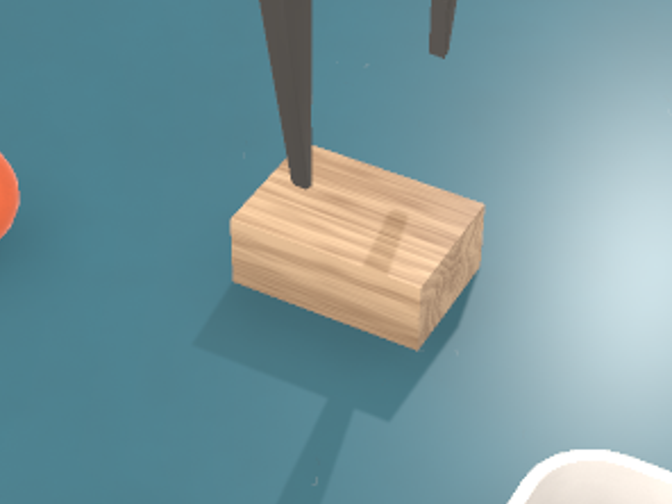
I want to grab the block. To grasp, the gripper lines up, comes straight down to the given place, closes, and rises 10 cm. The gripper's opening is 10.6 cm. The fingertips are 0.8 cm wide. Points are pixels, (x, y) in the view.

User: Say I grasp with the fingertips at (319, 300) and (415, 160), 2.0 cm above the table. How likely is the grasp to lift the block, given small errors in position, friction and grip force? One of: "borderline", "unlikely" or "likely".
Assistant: likely
